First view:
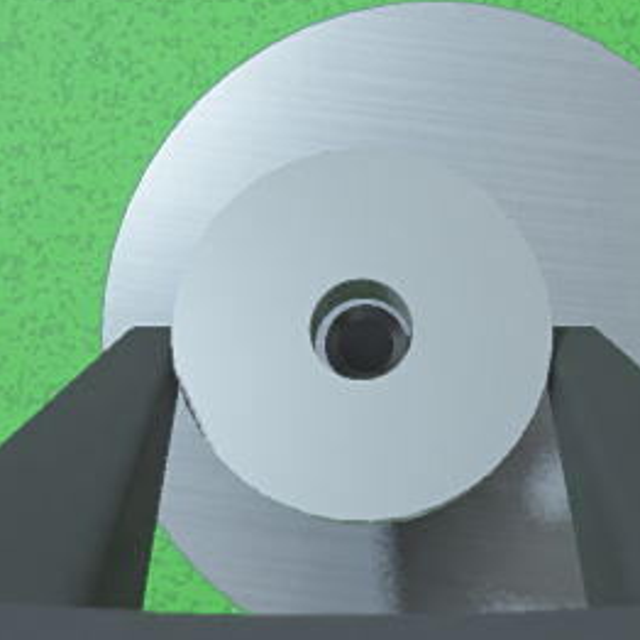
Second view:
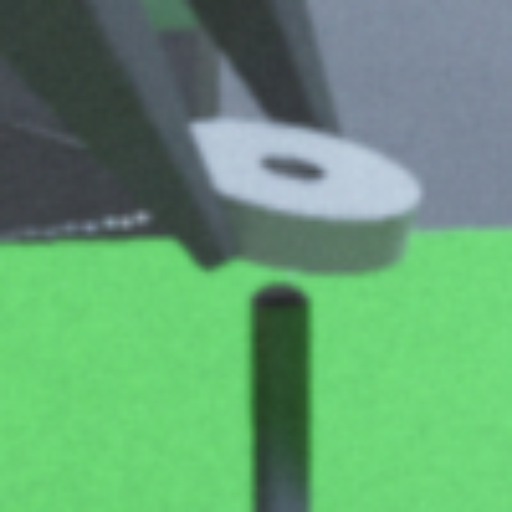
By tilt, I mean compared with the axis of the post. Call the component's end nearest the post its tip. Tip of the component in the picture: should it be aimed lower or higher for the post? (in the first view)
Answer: higher
